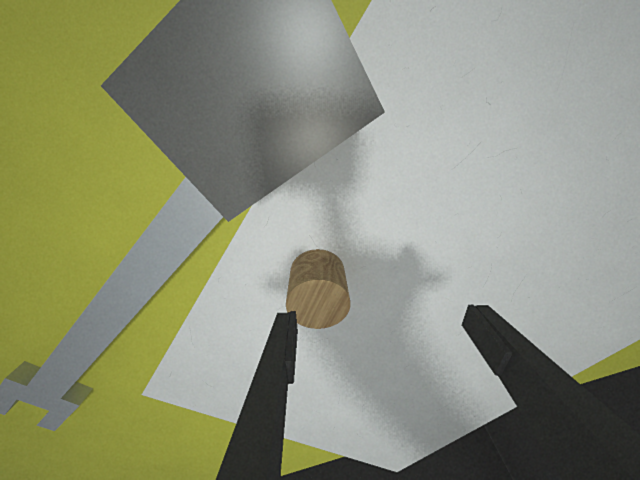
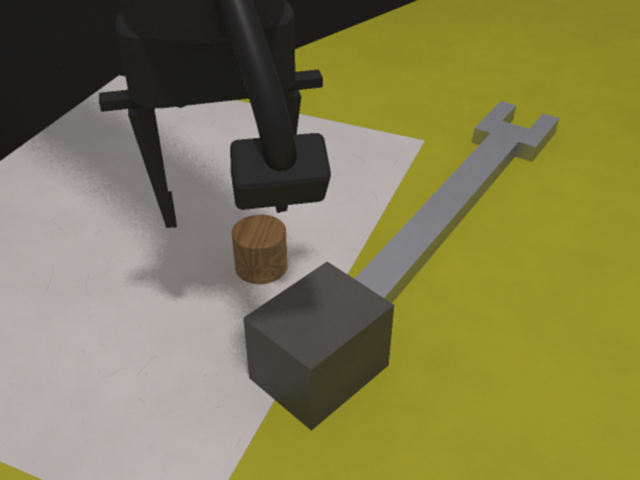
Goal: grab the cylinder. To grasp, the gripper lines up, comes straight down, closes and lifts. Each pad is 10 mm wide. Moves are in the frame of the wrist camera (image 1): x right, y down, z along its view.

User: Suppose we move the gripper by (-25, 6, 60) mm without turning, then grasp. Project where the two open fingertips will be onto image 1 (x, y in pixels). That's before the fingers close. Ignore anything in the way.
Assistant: (263, 297) and (359, 293)

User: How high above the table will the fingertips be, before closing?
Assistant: 19 mm

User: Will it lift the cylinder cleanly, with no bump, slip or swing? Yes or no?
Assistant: Yes

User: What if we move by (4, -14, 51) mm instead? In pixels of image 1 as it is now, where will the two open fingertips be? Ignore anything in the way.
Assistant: (313, 264) and (416, 261)

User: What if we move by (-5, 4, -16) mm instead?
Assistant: (273, 352) and (479, 344)

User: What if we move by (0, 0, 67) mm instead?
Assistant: (307, 284) and (399, 281)

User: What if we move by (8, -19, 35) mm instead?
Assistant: (320, 256) and (437, 252)
